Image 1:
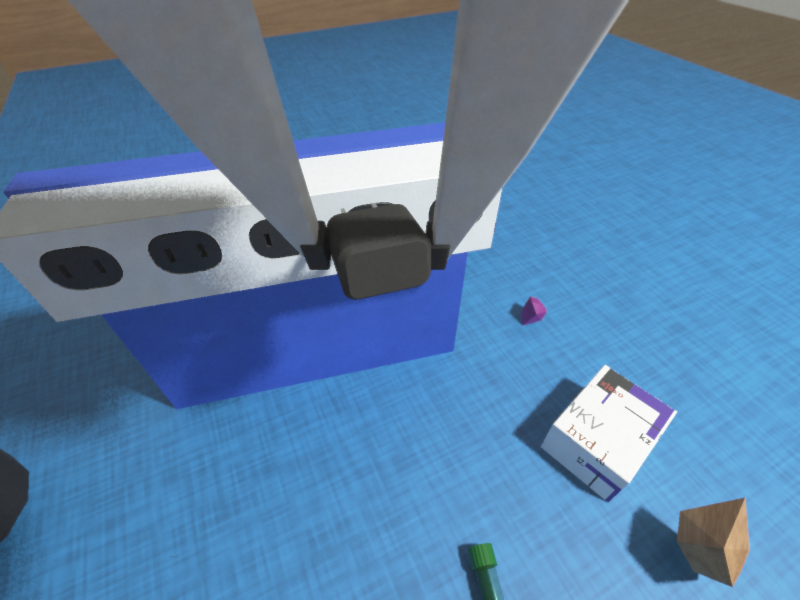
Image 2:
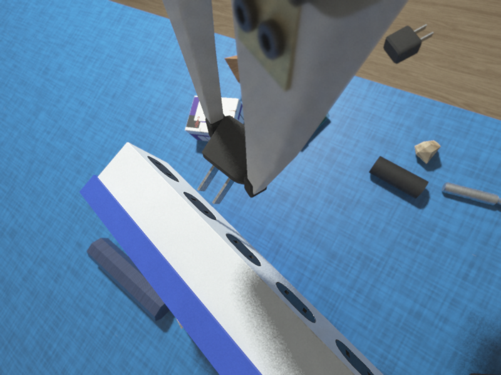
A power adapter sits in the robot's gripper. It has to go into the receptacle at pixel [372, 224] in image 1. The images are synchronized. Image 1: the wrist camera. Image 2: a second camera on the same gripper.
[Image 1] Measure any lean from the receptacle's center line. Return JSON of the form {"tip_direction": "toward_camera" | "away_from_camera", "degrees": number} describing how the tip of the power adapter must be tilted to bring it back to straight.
{"tip_direction": "toward_camera", "degrees": 9}

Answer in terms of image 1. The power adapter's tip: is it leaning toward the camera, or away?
away

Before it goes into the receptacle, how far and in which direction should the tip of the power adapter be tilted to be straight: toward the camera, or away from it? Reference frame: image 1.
9° toward the camera

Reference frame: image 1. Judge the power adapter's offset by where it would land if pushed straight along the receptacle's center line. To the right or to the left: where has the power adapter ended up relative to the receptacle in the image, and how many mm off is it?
To the left, 4.2 mm

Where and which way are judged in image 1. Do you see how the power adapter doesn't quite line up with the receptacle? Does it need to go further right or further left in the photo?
It needs to go further right.

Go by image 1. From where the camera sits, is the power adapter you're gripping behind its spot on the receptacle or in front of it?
In front

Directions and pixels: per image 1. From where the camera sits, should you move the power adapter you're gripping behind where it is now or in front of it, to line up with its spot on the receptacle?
Behind

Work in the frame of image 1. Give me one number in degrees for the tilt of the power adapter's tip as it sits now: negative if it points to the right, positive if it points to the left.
+5°

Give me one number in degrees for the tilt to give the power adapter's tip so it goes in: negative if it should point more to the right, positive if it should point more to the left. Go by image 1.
-5°
